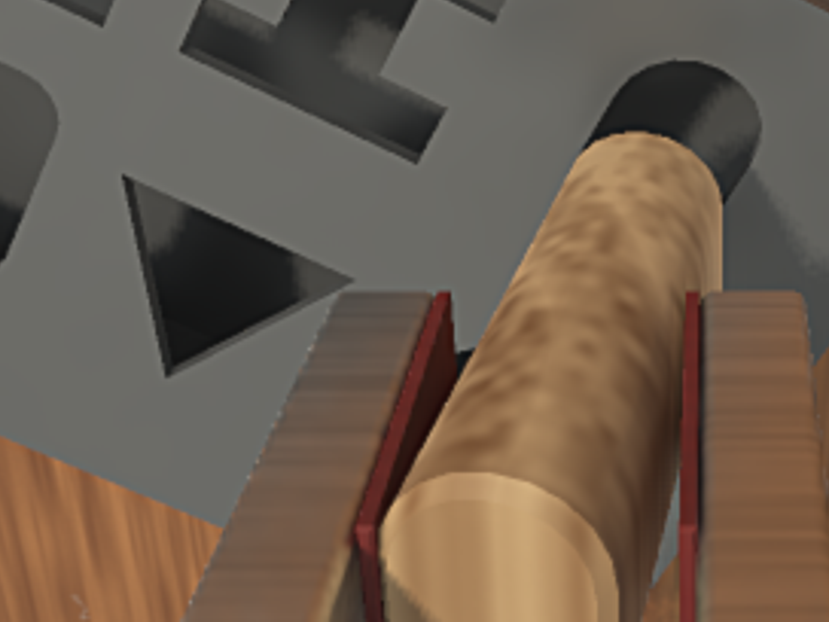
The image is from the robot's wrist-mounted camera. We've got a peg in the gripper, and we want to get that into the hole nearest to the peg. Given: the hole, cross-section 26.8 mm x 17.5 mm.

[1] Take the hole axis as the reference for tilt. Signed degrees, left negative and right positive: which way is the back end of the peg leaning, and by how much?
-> -8°

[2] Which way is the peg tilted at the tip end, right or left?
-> Right

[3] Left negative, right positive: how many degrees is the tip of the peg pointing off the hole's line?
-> 8°

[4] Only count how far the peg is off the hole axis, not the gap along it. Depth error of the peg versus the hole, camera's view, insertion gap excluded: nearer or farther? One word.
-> farther

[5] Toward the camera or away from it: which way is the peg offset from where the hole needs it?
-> Away

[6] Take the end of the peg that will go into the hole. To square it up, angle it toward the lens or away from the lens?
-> Toward the lens

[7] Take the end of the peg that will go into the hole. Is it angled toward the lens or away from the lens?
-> Away from the lens

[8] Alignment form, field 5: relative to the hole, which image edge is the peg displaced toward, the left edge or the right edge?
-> Left edge

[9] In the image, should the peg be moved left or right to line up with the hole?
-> Right

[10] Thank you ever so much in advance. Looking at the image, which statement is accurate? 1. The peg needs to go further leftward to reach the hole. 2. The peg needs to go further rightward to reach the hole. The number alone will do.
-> 2

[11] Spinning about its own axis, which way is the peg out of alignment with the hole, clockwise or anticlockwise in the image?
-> It's out anticlockwise.

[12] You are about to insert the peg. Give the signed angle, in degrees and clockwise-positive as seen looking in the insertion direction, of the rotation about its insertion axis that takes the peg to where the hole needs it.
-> +29°
